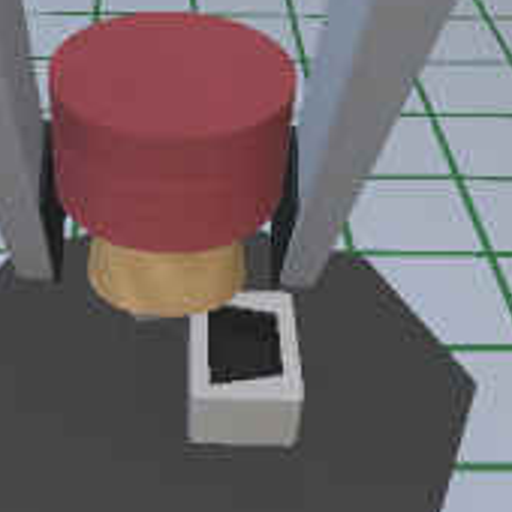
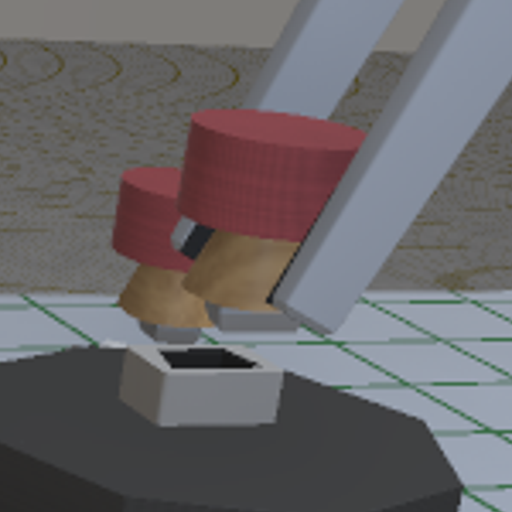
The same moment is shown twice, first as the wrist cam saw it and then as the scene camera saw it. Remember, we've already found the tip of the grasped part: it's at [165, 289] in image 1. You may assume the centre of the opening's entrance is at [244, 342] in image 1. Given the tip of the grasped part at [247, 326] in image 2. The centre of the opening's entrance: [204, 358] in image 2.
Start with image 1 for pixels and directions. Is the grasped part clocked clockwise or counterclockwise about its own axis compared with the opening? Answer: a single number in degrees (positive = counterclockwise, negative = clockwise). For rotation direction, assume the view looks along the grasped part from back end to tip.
0
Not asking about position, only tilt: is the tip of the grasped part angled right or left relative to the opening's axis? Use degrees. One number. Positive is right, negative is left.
0
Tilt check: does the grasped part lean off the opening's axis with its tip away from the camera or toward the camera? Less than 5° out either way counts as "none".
none
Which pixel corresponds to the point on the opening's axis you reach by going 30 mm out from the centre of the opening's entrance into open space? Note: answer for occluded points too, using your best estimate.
[258, 205]
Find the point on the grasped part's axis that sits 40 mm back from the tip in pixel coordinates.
[172, 77]
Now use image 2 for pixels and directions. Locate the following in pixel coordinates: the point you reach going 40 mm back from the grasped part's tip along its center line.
[282, 135]
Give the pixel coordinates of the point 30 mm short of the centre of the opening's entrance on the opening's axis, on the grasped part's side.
[228, 221]
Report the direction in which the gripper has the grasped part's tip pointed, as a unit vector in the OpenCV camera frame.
[-0.11, 0.92, 0.37]
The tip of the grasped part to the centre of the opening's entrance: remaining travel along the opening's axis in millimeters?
11.7 mm
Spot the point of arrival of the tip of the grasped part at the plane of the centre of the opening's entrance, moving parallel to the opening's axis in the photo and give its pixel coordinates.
[237, 380]
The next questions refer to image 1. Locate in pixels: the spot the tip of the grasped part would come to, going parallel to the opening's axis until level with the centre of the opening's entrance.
[164, 339]
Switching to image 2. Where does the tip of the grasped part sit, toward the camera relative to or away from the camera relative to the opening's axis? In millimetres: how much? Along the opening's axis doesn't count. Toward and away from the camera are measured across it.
toward, 12.4 mm
